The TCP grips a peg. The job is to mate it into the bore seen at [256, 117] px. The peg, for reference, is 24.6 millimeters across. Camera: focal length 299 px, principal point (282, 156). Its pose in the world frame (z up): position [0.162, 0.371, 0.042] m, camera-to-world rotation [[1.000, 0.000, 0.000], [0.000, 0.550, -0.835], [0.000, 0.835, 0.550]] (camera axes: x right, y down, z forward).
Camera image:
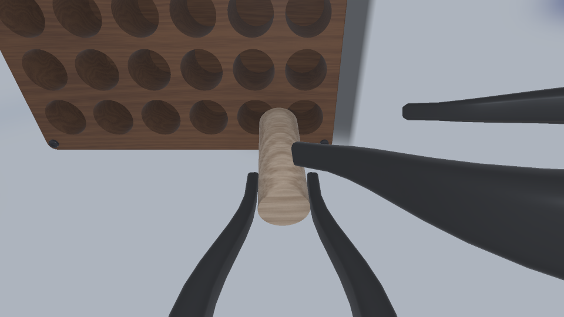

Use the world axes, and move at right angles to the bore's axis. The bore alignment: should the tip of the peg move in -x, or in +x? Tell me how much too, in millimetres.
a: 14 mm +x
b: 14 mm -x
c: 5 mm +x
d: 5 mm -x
b
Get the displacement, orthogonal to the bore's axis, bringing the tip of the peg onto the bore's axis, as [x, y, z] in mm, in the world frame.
[-14.3, 0.0, -3.0]
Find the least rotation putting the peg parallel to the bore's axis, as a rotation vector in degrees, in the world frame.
[-7, 0, 3]
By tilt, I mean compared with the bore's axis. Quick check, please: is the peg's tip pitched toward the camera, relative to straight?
Yes
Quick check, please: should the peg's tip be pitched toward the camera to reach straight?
No
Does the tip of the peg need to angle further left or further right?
Further right
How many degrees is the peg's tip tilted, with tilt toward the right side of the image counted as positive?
-4°
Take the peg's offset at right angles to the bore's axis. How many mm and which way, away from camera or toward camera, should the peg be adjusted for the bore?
1 mm toward the camera.
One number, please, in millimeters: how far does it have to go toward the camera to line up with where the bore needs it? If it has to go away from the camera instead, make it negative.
+1 mm
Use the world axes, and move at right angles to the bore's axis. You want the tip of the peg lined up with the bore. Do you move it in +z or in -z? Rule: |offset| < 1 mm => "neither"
-z
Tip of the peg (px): (278, 124)
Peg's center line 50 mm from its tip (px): (282, 178)
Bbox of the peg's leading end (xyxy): [259, 107, 297, 139]
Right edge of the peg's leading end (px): (297, 125)
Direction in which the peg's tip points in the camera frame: [-0.05, -0.64, 0.76]
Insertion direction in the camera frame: [0.00, -0.55, 0.84]
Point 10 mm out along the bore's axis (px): (255, 125)
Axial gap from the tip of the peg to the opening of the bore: 3 mm
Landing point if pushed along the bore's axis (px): (278, 122)
